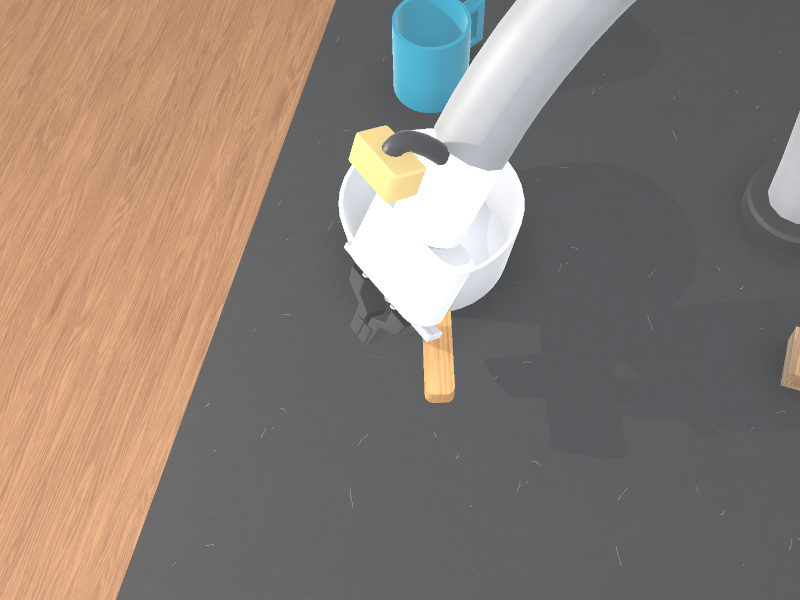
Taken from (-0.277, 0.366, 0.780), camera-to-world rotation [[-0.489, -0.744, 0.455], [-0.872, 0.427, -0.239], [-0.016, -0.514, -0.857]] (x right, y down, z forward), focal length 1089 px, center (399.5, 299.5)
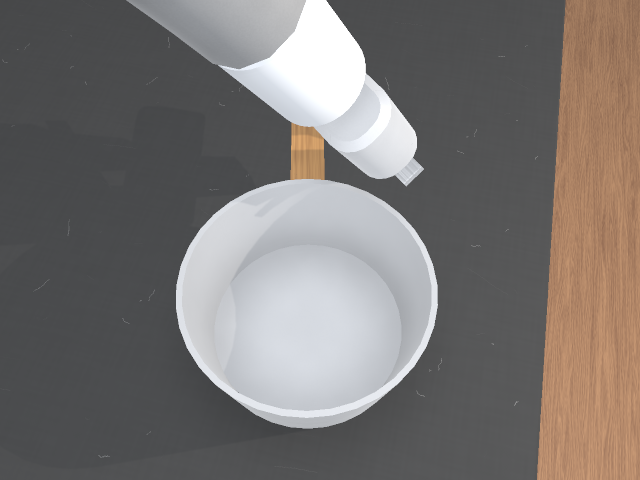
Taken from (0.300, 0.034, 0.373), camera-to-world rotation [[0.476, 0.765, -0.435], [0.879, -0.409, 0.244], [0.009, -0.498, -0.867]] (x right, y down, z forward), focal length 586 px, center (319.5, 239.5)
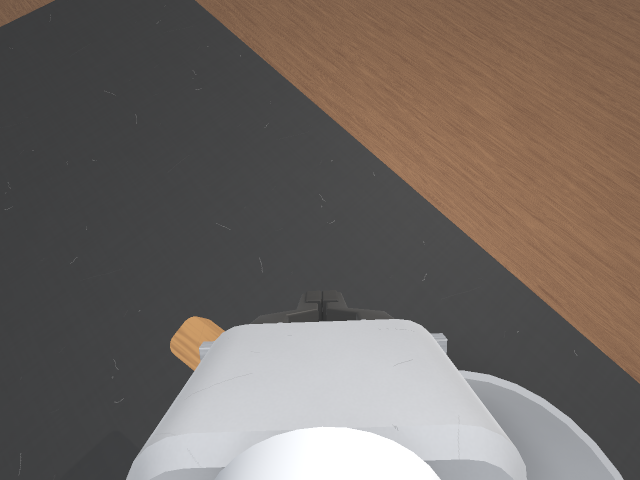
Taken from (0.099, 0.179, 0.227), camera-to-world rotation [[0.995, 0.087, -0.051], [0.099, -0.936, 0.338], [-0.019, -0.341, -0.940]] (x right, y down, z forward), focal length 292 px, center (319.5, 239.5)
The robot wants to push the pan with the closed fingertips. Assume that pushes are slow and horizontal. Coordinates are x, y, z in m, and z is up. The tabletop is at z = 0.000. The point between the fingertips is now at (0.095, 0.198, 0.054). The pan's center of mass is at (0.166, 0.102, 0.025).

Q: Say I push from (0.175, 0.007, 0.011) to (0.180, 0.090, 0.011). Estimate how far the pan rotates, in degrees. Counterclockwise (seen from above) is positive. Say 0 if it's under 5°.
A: 11
